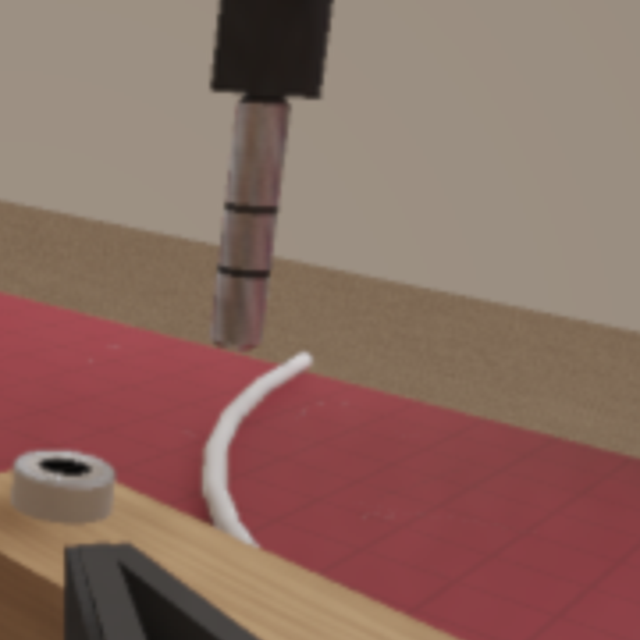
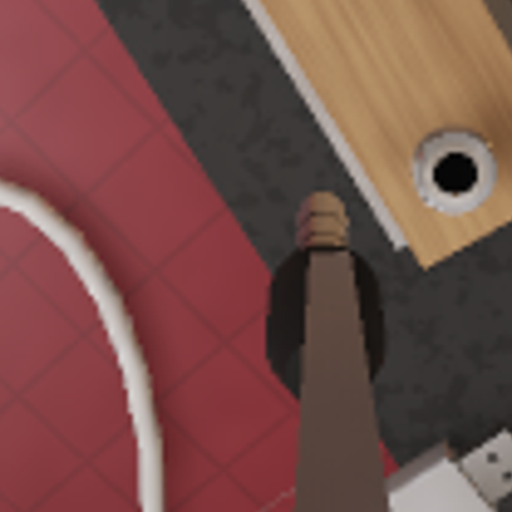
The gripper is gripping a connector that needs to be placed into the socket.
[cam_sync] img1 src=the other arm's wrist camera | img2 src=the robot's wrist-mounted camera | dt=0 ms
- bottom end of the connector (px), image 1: [234, 347]
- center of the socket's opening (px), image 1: [65, 467]
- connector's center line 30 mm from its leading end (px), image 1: [264, 95]
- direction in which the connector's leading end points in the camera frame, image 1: [-0.07, 0.96, 0.26]
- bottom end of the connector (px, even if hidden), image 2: [322, 212]
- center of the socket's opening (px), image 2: [455, 174]
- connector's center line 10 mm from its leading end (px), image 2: [322, 237]
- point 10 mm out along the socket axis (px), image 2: [462, 191]
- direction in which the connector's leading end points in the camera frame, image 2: [-0.06, -0.39, 0.92]
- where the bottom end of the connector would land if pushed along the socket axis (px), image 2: [322, 182]
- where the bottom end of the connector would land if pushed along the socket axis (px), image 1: [217, 468]
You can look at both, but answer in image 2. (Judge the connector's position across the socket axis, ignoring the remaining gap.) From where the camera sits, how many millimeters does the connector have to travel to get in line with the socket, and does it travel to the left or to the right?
19.6 mm, to the right
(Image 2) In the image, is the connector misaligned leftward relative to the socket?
Yes
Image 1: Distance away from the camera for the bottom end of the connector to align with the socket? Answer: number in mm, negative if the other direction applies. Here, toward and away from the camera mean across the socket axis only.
-6.8
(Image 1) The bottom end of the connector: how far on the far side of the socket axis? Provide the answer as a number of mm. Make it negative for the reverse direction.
+6.8
